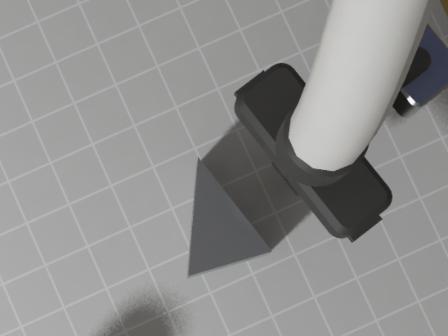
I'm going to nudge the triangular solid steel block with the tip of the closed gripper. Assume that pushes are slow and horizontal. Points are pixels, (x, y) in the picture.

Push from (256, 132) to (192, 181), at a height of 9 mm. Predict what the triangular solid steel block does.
It slides, and turns counterclockwise by about 20° (seen from above).

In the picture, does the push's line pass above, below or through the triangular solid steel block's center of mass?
Above it

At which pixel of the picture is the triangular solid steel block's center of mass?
(217, 230)
